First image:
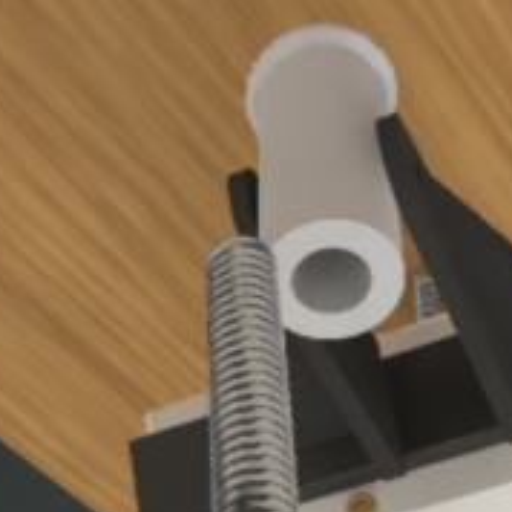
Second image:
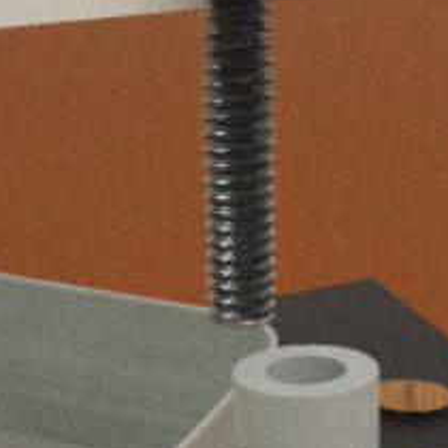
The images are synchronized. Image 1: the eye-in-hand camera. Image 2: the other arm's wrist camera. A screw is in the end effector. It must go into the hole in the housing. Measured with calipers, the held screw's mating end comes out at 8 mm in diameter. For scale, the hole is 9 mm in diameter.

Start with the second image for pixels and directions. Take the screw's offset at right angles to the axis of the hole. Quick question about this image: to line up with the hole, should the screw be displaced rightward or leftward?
It should be displaced rightward.
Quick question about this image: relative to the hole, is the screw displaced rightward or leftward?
It's displaced leftward.
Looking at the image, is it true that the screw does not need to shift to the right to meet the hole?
No
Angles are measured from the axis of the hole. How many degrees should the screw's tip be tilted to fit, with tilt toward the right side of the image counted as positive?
2°
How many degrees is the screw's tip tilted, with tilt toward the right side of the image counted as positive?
-2°
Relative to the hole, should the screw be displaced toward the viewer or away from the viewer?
Toward the viewer
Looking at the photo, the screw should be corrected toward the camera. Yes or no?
Yes
